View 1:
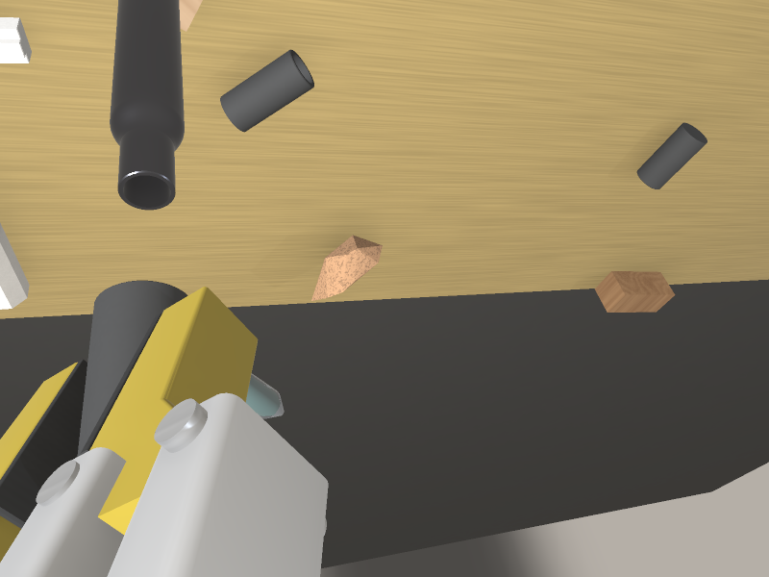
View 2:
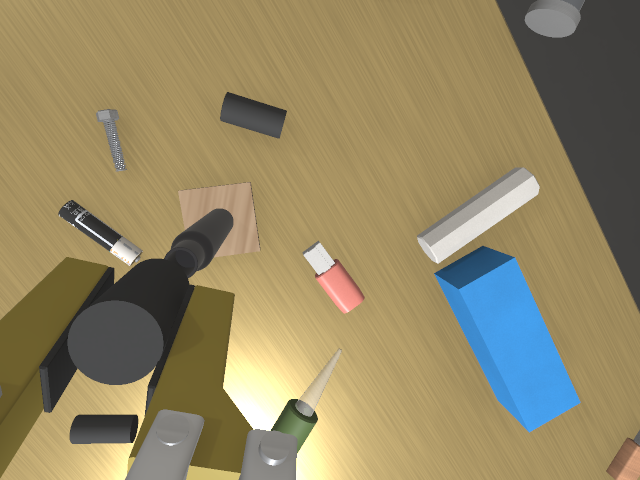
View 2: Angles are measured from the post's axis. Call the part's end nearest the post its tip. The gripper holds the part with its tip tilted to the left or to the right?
The tip is tilted to the left.
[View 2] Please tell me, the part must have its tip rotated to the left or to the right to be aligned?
To the right.
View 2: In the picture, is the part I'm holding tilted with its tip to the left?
Yes
